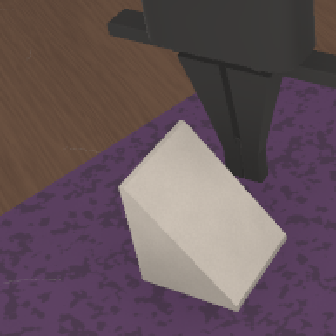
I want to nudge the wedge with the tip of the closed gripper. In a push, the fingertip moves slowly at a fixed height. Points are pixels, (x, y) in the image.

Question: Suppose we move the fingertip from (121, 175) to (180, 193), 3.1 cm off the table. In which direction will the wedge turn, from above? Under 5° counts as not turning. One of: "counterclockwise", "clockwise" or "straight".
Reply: straight
